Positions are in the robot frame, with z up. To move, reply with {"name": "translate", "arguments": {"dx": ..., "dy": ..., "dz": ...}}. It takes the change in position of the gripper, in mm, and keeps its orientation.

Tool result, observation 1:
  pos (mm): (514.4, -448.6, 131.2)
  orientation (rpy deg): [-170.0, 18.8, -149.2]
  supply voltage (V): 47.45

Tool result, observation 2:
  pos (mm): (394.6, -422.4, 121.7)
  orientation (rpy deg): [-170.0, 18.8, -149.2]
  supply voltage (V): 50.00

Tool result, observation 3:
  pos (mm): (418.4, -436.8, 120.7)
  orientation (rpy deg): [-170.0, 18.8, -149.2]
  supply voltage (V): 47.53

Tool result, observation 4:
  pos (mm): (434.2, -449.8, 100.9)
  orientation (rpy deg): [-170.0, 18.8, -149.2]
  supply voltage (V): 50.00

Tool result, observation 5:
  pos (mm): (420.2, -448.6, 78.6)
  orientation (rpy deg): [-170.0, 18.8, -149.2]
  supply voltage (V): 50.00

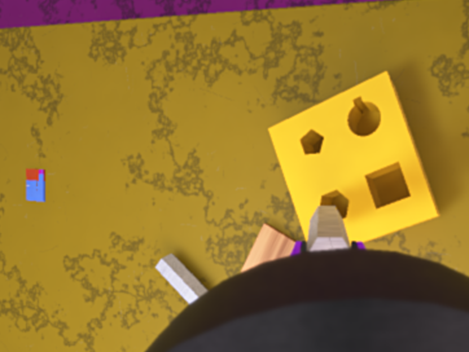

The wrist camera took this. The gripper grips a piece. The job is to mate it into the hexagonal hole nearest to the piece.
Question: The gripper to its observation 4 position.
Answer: {"name": "translate", "arguments": {"dx": 14.0, "dy": -1.2, "dz": 22.3}}
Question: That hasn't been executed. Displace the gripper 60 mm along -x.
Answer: {"name": "translate", "arguments": {"dx": -60.0, "dy": 0.0, "dz": 0.0}}
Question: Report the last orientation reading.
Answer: [-170.0, 18.8, -149.2]
